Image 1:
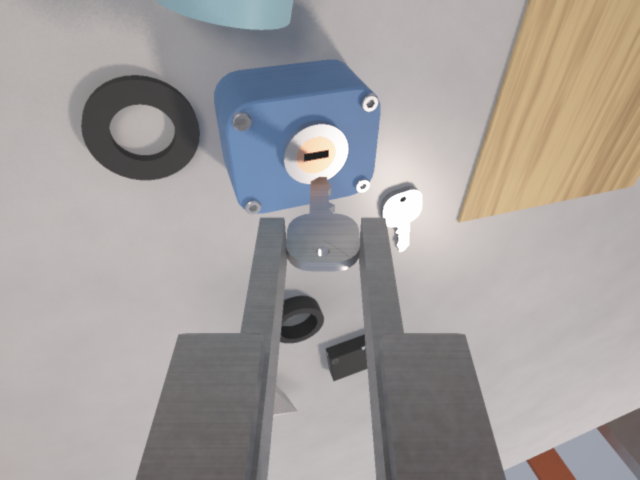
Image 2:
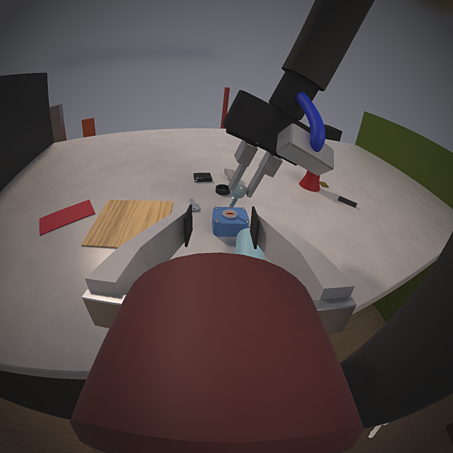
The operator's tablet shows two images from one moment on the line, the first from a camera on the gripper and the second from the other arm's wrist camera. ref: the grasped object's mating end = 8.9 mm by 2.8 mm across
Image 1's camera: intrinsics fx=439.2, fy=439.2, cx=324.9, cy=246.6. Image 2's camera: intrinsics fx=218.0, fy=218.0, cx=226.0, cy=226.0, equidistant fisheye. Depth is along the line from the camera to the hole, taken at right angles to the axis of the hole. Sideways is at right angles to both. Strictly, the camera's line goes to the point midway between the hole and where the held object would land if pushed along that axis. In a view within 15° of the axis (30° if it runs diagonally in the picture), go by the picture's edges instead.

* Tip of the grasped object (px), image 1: [323, 179]
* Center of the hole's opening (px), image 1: [316, 155]
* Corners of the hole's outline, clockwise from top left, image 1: [303, 153], [329, 149], [328, 157], [304, 161]
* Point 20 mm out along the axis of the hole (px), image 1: [336, 186]
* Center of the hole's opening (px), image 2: [229, 213]
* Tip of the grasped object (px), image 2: [229, 207]
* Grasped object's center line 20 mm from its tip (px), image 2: [235, 197]
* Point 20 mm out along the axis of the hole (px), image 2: [231, 202]
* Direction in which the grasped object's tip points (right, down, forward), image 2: [-0.42, 0.74, 0.52]
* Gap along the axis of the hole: 7 mm
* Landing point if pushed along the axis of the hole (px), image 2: [229, 211]
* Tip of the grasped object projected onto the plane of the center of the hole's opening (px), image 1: [317, 169]
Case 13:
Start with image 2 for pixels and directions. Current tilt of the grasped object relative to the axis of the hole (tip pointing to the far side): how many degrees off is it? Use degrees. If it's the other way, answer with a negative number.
-4
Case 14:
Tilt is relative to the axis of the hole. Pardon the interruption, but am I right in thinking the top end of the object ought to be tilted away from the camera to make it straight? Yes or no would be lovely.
No
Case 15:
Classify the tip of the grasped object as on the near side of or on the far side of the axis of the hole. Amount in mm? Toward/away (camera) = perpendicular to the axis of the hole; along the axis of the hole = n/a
6 mm to the far side
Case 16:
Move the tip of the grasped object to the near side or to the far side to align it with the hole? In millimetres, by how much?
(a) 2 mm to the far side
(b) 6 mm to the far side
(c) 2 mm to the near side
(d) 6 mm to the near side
d
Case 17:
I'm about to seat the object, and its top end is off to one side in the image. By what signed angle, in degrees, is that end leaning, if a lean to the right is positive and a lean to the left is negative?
19°
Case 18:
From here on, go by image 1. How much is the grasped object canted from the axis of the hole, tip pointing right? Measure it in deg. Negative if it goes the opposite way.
17
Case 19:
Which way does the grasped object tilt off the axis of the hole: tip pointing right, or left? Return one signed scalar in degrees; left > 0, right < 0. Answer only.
-17
